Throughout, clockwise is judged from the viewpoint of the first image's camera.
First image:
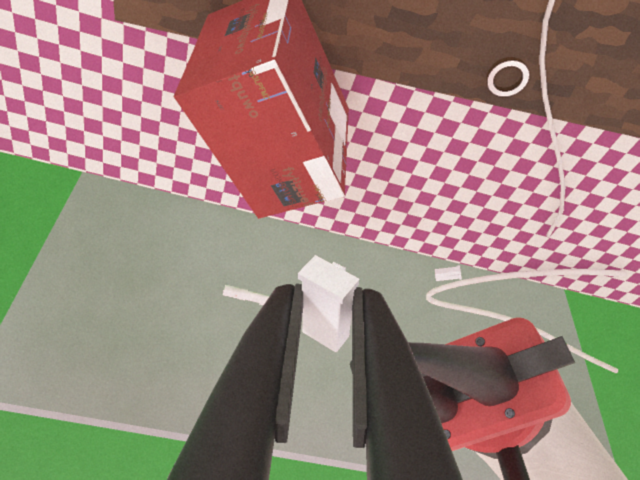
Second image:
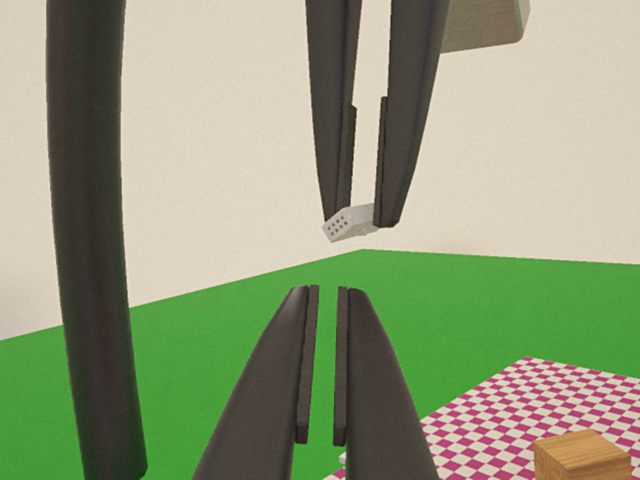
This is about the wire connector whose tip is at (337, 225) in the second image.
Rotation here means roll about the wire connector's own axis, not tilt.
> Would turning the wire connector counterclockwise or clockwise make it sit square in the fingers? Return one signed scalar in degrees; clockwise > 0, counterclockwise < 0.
-32
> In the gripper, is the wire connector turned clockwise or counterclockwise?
clockwise
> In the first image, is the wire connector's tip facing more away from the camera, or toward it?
away
